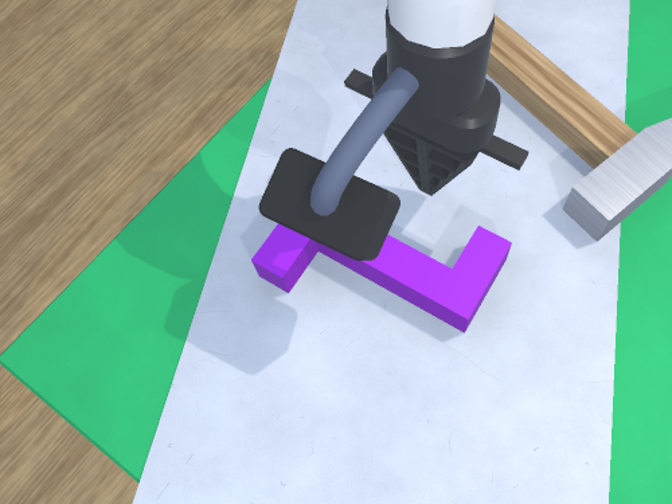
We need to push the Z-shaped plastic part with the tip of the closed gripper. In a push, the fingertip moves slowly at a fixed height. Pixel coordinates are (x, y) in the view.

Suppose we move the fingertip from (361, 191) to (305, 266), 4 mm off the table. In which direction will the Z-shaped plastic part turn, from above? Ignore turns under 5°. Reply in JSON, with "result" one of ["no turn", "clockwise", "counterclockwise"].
{"result": "counterclockwise"}
